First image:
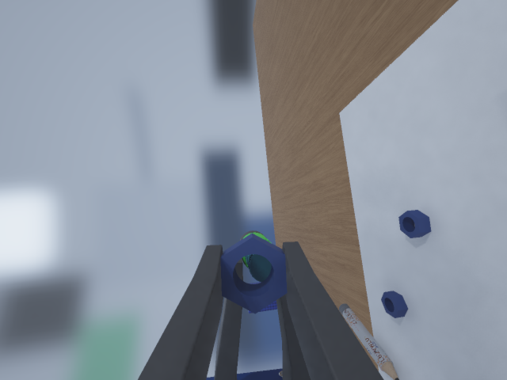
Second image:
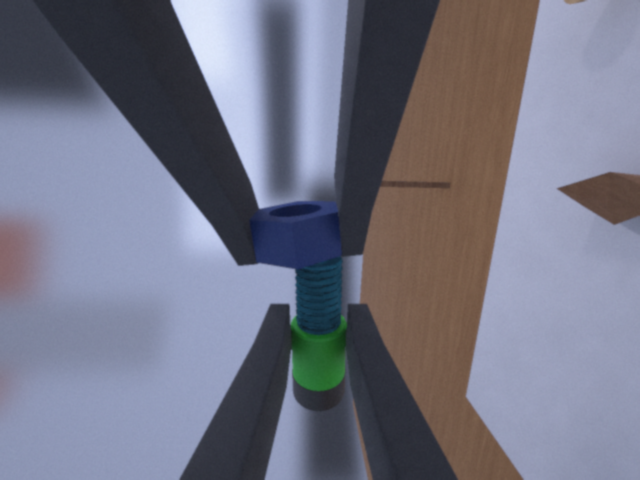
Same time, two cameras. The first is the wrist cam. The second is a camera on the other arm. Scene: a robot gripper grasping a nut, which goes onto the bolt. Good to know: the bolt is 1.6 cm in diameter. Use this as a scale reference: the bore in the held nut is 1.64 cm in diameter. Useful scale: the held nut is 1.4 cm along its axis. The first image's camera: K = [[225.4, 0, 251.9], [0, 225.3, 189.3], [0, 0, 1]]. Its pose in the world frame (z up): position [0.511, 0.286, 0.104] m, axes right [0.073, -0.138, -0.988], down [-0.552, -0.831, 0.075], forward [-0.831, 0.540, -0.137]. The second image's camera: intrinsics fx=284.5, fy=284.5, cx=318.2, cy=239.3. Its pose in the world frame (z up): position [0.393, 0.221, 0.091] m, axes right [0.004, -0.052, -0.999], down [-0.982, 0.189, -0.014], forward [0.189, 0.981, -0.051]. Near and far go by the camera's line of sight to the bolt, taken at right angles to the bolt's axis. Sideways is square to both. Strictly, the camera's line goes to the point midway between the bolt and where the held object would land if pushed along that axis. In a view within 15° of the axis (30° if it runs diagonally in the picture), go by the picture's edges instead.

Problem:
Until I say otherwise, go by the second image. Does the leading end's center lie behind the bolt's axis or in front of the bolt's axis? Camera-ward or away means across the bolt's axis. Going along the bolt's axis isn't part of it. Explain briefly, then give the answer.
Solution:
The second image: leading end at (300, 250), bolt at (318, 257)
The first image: leading end at (253, 265), bolt at (265, 266)
Let g be the gap along the axis, d the offset away from the second image's camera, and s the offset to the right in the second image
s ≈ -5.8 mm
In the second image it looks 2.2 mm out along the axis: 0.92 g + 0.39 d + 0.01 s = 2.2
In the first image it looks -2.9 mm out along the axis: 0.3 g - 0.85 d + 0.42 s = -2.9
Solving: g = 1.9 mm, d = 1.2 mm
=> Behind
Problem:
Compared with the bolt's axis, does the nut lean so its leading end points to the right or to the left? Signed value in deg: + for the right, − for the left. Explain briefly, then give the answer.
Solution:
Leading end at (300, 250)
10 mm back along its center line: (296, 221)
If it were straight, that would be at (299, 221)
The difference has a component of 3.1 px to the left
At about 3.2 px/mm, that's 3.1 / 3.2 = 1.0 mm
Its rear end leans asin(1.0 / 10) = 6° that way, so its leading end points to the right
=> 6
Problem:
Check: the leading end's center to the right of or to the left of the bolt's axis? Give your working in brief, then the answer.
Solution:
Leading end at (300, 250), bolt at (318, 257)
Gap along the axis ≈ 1.9 mm
Pushed straight on, it lands at (300, 256)
Its miss has a component of 17.9 px to the left
Scale that way ≈ 3.07 px/mm
Offset = 17.9 / 3.07 = 5.8 mm
=> Left
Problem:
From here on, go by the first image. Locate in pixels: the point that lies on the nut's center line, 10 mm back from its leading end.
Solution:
(253, 272)
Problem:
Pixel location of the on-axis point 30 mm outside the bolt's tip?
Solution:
(279, 290)
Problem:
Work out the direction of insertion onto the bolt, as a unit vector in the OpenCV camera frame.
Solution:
[-0.10, 0.06, 0.99]
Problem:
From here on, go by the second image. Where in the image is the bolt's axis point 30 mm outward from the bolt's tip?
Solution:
(318, 161)
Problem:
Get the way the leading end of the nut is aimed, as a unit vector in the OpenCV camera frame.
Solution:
[0.10, 0.94, 0.32]
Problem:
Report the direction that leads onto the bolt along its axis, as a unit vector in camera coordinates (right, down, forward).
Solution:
[0.00, 0.95, 0.33]
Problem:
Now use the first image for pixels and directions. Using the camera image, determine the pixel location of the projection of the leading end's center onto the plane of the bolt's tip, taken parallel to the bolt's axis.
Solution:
(252, 264)
